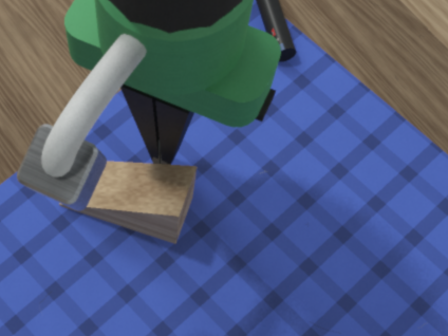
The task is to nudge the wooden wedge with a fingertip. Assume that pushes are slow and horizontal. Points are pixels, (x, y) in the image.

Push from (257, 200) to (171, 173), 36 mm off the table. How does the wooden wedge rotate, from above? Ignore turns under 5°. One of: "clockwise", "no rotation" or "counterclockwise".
counterclockwise
